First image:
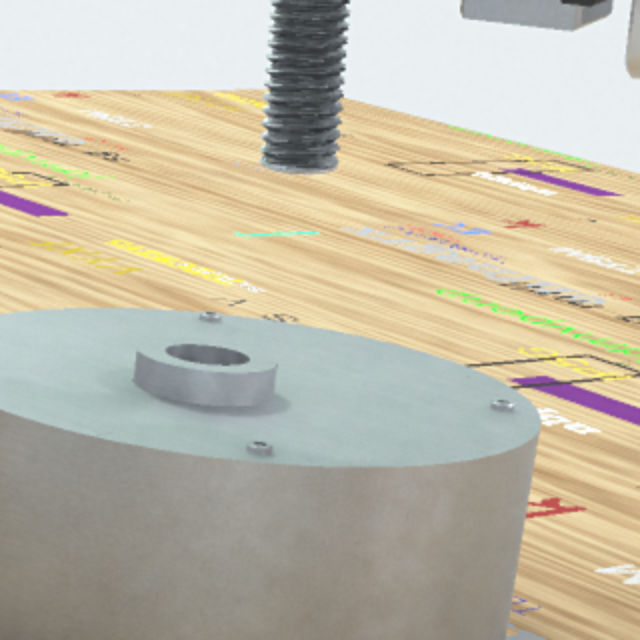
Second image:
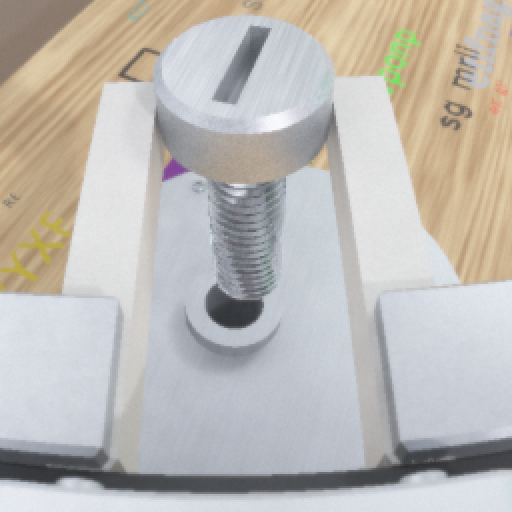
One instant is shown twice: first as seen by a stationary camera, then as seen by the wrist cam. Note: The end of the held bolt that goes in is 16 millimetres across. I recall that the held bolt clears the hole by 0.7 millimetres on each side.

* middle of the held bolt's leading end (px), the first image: (298, 166)
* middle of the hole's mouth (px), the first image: (207, 354)
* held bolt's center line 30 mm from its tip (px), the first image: (310, 9)
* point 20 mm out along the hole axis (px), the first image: (219, 256)
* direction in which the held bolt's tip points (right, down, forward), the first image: [-0.04, 0.91, 0.40]
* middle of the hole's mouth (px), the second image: (234, 303)
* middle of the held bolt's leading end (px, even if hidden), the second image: (248, 273)
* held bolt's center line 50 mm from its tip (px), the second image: (244, 118)
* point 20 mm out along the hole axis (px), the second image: (237, 268)
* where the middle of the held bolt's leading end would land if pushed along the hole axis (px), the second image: (239, 345)
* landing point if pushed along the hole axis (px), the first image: (272, 366)

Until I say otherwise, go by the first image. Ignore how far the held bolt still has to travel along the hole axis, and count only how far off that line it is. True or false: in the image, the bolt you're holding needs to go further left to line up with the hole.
True

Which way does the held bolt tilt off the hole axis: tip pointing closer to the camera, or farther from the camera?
farther

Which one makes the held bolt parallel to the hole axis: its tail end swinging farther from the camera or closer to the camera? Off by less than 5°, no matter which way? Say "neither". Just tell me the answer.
neither

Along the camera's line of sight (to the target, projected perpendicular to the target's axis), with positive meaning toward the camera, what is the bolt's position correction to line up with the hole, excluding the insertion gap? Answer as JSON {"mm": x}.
{"mm": -4}

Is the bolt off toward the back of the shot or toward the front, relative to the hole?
Toward the front

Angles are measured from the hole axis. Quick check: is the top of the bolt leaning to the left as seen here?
Yes.

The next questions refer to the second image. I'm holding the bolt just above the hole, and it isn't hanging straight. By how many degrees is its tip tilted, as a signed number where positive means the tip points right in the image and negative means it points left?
4°

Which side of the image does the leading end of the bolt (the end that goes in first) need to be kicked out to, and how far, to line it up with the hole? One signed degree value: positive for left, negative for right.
4°
